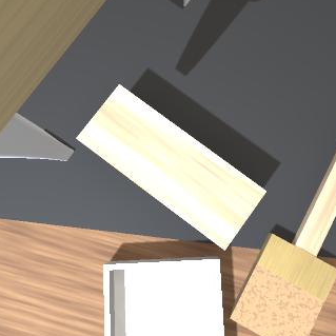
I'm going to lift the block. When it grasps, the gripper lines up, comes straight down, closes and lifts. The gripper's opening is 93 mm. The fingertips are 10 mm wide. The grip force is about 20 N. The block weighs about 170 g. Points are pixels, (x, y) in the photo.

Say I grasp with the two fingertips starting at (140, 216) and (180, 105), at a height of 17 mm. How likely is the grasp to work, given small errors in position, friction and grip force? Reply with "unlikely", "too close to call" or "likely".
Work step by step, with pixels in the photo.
Way in: clear.
The fingers overlap it by 25 mm from their tips.
Width at the pads: 56 mm
Once gripped, the pads press on it about 15° from head-on.
Weight: about 170 g
Center of mass: (171, 167), 11 mm horizontally from the middle of where it's gripped
The pads can hold that.
Answer: likely
